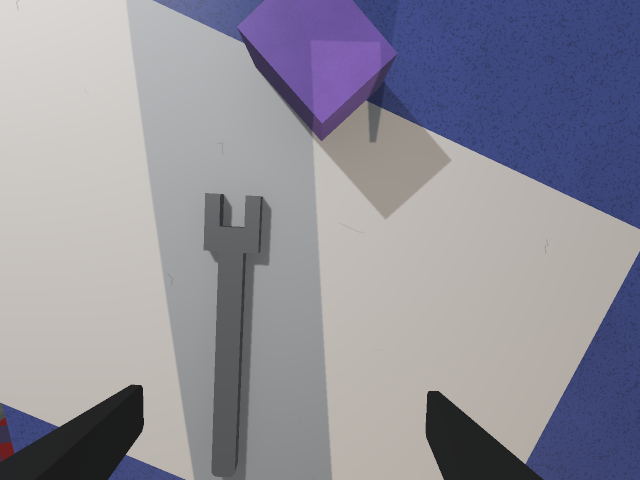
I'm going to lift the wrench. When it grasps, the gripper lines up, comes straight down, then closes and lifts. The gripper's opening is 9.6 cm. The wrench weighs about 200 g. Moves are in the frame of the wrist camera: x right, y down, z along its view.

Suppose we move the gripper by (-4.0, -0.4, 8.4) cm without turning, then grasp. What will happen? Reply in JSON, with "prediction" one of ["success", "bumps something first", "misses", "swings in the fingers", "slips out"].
{"prediction": "misses"}

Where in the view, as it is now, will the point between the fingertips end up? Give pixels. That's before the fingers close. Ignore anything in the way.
(227, 335)

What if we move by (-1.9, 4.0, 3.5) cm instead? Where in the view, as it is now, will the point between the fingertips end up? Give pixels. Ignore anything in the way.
(248, 466)

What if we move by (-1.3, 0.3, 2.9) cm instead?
(260, 384)

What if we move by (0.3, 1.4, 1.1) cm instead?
(295, 432)
